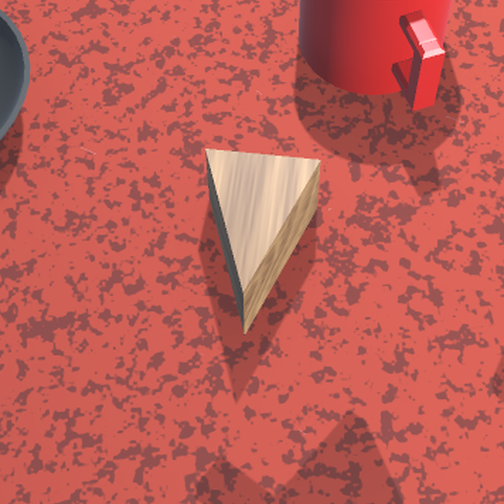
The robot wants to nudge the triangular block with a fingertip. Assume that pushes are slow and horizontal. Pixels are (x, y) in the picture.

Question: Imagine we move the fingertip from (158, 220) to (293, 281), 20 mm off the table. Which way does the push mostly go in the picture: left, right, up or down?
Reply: right

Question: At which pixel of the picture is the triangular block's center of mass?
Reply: (256, 222)

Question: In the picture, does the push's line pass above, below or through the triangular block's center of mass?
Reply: Below it

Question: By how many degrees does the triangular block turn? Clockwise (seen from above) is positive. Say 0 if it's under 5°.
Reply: -40
